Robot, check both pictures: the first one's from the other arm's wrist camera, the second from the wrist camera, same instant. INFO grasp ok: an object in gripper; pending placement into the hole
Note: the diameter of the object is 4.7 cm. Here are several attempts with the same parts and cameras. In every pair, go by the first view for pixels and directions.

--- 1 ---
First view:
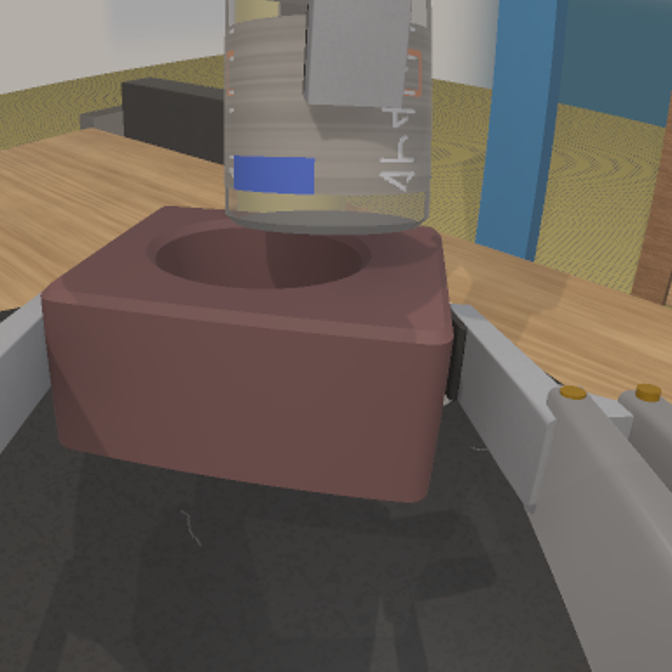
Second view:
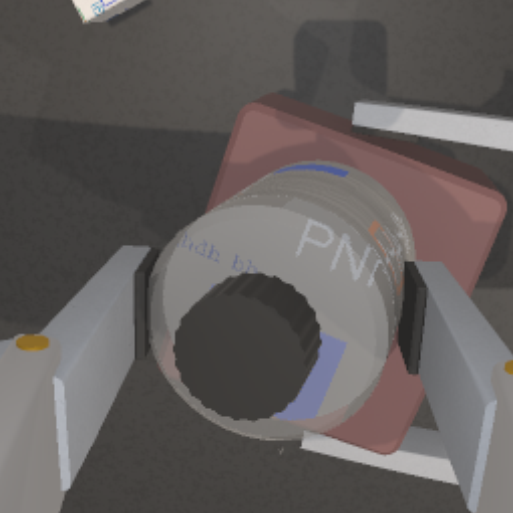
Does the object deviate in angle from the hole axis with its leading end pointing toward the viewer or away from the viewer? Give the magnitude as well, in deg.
8.0° toward
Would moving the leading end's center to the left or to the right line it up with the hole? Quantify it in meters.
0.016 m left
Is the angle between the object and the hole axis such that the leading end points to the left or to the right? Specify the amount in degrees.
1.6° right
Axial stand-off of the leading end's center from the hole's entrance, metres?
0.007 m

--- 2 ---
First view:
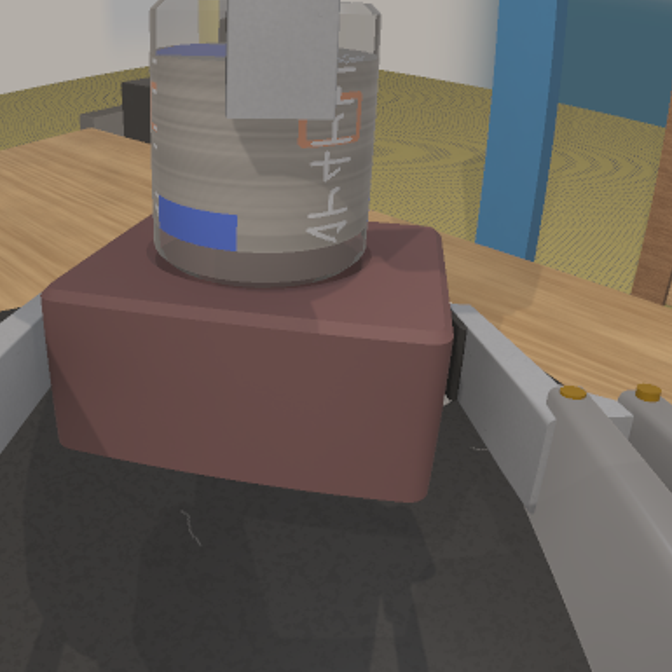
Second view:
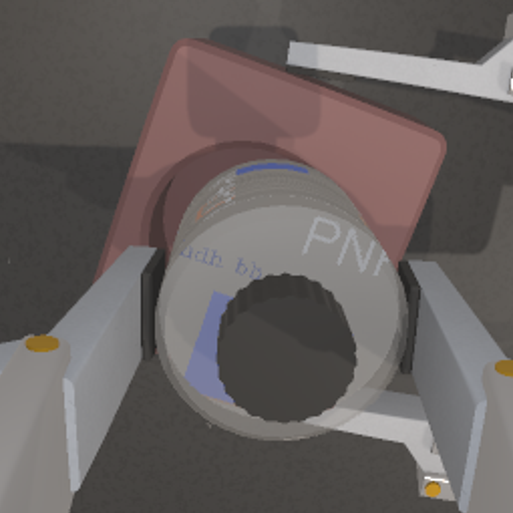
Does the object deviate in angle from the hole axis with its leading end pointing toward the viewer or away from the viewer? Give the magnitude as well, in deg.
4.0° away
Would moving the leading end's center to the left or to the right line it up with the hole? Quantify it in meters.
0.000 m
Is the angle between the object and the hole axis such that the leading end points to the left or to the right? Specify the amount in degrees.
0.2° left
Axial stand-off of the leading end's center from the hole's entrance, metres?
0.003 m

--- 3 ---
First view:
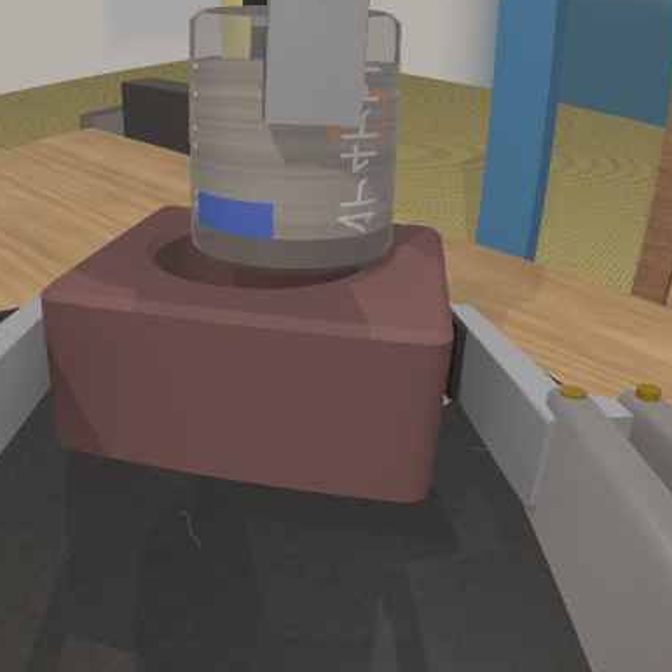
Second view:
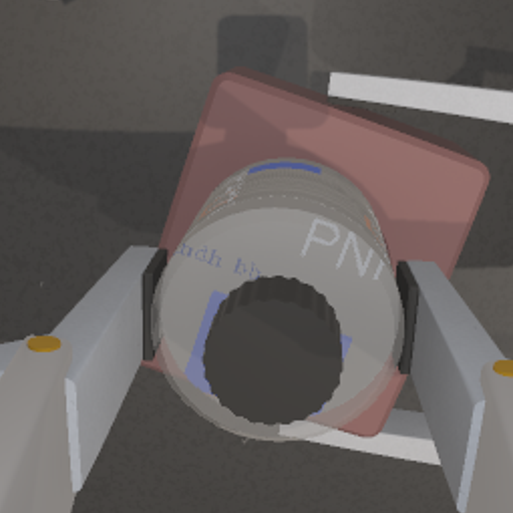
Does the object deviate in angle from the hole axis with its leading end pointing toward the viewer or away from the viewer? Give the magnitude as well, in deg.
0.8° toward
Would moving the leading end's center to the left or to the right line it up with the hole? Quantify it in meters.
0.008 m left
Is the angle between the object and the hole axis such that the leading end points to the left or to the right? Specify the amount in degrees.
0.8° right
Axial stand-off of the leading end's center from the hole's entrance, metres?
0.001 m
